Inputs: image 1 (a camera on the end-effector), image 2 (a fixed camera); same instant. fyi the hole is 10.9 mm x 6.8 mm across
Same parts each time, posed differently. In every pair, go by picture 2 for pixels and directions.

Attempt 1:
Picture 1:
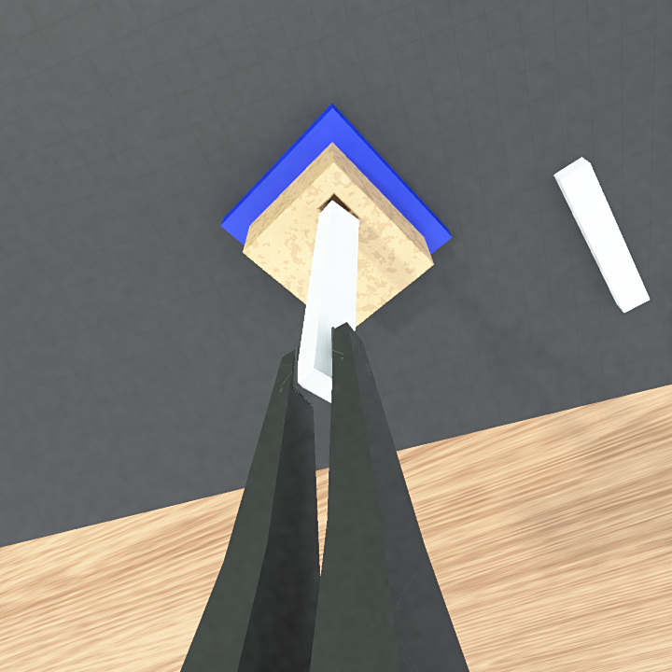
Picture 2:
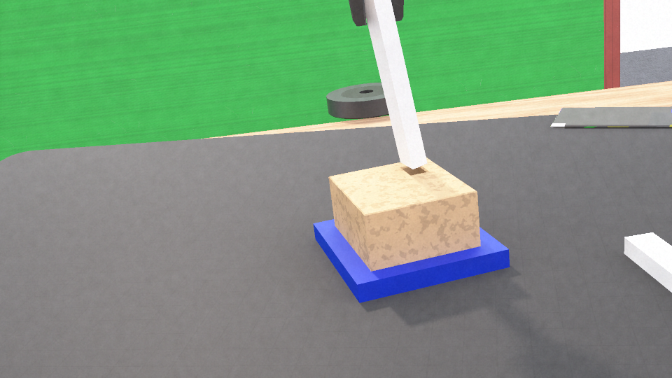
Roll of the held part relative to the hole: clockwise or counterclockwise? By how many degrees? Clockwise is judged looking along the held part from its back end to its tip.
7° counterclockwise

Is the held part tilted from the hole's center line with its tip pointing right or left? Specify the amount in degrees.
7° right

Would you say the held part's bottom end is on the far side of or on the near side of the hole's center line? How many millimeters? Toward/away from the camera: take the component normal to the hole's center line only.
0 mm

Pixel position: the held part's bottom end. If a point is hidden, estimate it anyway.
[413, 163]

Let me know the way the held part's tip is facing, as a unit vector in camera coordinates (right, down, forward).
[0.25, 0.89, 0.39]

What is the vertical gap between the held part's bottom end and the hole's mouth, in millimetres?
3

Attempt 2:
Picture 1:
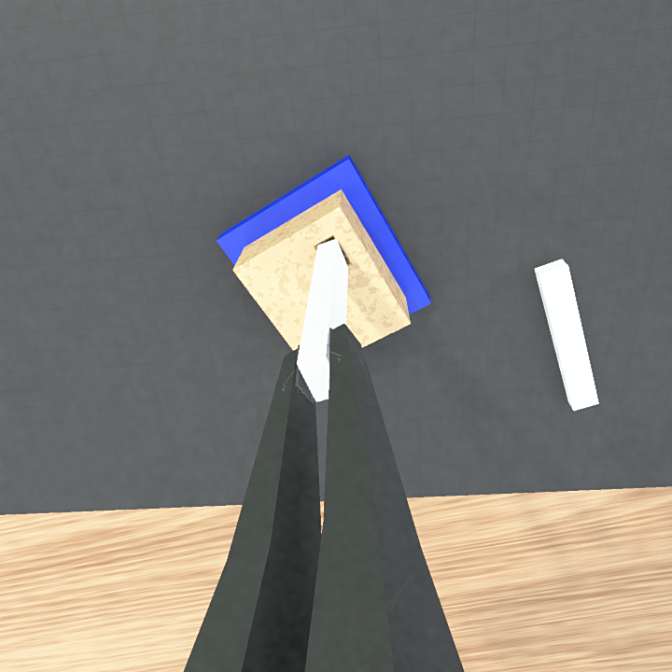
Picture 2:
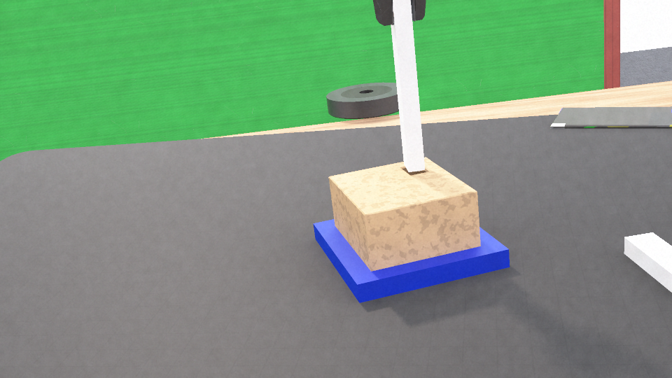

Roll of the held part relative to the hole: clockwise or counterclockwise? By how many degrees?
11° clockwise

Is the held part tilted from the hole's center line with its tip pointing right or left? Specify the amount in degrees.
0°

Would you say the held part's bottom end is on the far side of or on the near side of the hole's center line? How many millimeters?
0 mm

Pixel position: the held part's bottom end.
[414, 167]

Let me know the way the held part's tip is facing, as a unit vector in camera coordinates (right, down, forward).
[0.12, 0.94, 0.33]

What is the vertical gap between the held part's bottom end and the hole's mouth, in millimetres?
1

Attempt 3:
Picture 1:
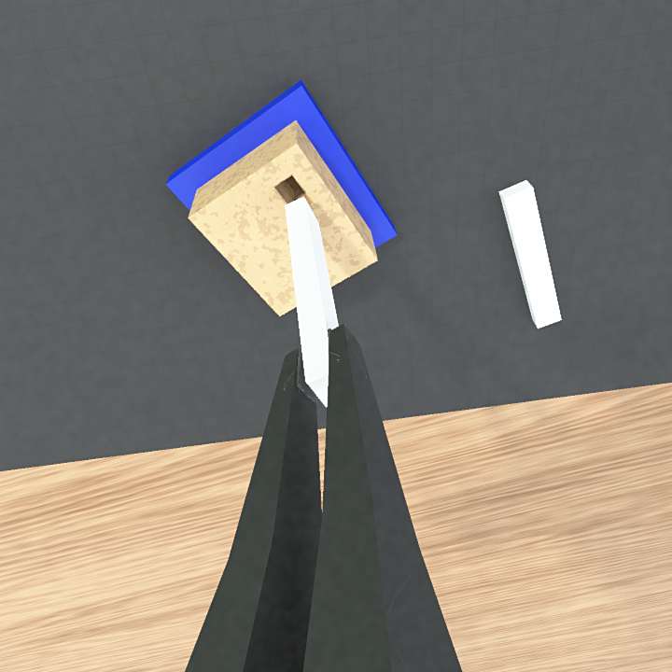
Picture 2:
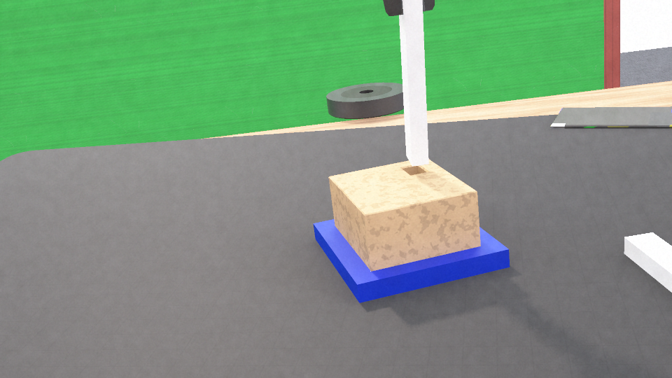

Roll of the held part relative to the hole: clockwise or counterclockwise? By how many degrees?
9° clockwise

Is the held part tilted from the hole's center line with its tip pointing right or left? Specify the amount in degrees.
2° left

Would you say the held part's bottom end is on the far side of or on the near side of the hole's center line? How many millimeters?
4 mm to the near side

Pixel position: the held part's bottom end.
[417, 160]

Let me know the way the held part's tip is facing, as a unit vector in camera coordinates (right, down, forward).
[0.09, 0.90, 0.43]

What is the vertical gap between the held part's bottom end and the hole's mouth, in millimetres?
5
